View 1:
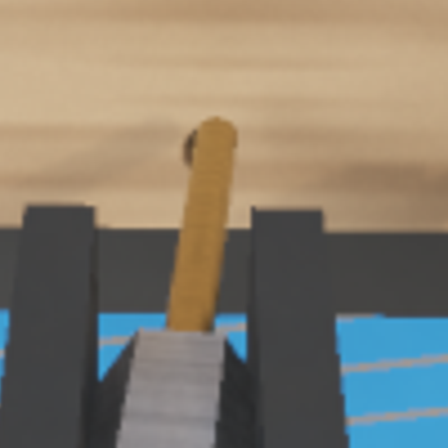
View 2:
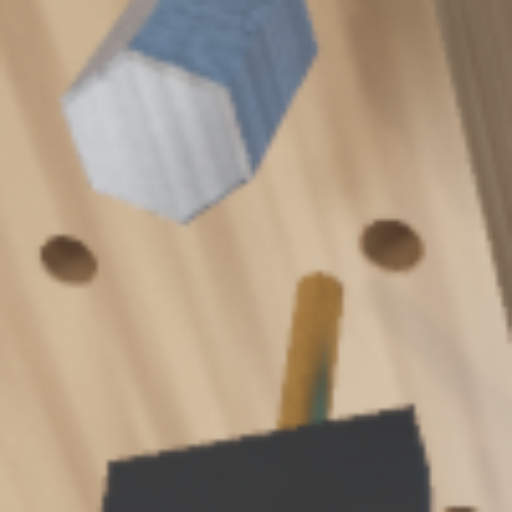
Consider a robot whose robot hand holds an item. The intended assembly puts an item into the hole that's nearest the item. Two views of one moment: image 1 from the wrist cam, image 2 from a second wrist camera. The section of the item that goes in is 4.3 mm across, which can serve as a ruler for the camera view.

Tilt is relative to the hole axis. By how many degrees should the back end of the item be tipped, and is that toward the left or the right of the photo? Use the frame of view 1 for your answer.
5.7°, toward the right.

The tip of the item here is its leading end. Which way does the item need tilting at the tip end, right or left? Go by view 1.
Left

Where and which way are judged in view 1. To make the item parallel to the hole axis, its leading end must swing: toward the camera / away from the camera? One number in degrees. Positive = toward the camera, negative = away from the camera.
-8.6

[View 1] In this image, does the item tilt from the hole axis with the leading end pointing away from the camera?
No

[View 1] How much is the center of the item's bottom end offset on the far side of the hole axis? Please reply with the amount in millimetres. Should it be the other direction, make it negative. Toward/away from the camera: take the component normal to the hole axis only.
-4.8

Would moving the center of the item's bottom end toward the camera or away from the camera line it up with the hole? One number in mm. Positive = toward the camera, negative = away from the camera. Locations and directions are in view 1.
-4.8
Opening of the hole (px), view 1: (209, 152)
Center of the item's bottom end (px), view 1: (216, 135)
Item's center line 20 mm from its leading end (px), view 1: (201, 246)
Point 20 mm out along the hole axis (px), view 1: (212, 232)
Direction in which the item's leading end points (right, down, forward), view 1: [0.09, -0.41, 0.91]
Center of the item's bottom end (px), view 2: (320, 290)
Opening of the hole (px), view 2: (391, 246)
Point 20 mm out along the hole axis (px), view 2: (337, 388)
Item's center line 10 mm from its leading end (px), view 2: (310, 368)
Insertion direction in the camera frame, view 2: [0.26, -0.54, 0.80]
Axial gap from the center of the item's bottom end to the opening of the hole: 7.1 mm
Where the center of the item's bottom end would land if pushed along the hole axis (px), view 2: (339, 244)
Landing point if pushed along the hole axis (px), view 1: (215, 110)

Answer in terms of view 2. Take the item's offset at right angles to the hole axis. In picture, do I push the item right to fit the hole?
Yes

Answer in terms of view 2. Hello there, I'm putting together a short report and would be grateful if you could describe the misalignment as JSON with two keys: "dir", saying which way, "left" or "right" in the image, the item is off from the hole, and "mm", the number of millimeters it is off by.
{"dir": "left", "mm": 4.5}
